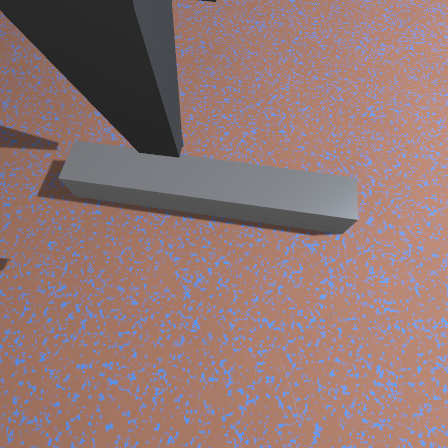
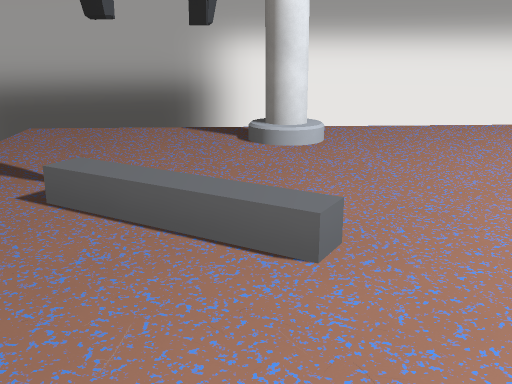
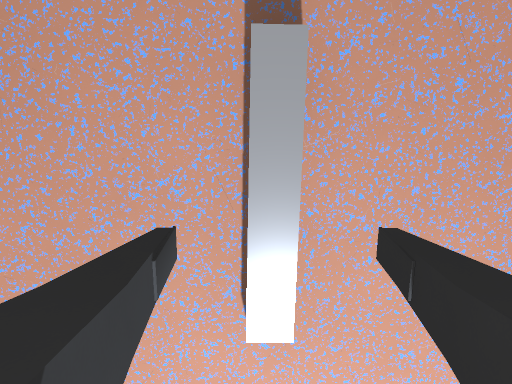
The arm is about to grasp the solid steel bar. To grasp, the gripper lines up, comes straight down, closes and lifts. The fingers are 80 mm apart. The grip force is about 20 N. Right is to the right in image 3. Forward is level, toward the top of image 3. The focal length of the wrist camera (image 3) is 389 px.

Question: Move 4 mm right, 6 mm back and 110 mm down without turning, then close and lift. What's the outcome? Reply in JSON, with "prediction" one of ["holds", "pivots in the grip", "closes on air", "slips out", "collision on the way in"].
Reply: {"prediction": "holds"}
